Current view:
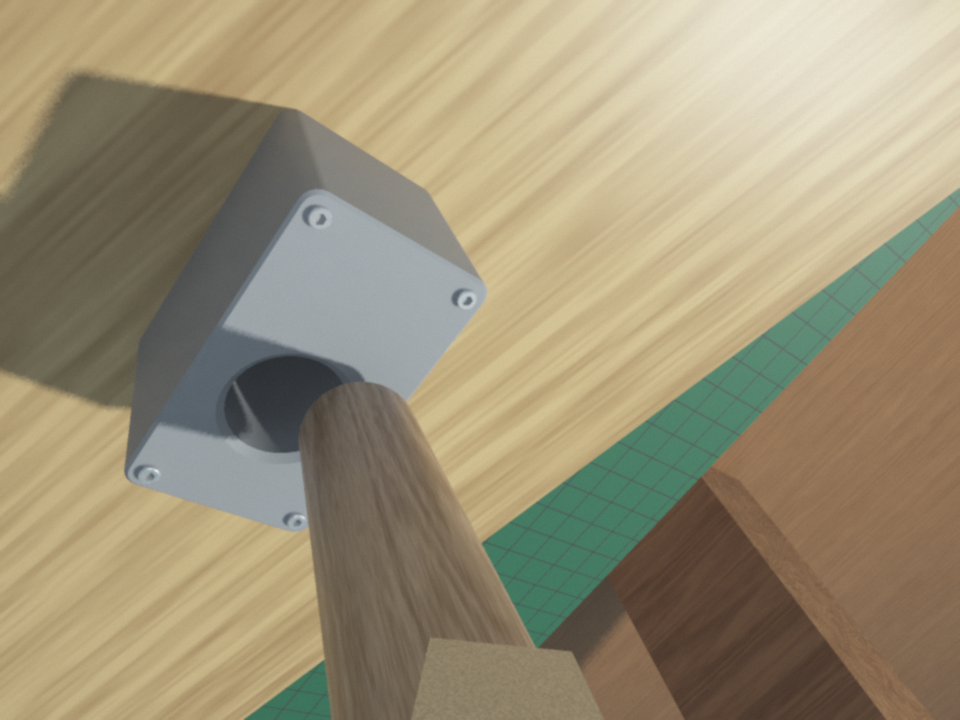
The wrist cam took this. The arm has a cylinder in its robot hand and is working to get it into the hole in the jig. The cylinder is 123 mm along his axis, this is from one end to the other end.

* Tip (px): [359, 438]
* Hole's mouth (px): [287, 411]
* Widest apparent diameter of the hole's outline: 125 px
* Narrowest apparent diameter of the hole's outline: 96 px
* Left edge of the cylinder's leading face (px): [299, 451]
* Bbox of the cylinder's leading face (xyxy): [299, 382, 417, 492]
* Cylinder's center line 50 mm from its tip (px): [391, 541]
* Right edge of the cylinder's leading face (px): [416, 425]
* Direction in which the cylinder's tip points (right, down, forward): [-0.25, -0.28, 0.93]
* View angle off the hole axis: 37 degrees
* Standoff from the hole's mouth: 12.0 mm
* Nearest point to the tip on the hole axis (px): [292, 441]
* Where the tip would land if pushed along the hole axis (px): [351, 408]
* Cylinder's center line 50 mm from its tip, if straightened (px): [401, 602]
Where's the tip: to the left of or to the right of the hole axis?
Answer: Right
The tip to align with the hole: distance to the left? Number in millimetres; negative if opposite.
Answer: 15.4
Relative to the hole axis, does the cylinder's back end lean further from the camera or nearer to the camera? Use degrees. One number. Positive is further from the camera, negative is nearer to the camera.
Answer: -17
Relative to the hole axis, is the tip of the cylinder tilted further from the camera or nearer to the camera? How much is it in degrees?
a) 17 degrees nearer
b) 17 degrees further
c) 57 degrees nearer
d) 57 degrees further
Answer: b
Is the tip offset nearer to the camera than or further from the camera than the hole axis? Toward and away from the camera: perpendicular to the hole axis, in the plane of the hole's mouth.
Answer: Further
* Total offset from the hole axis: 15.7 mm
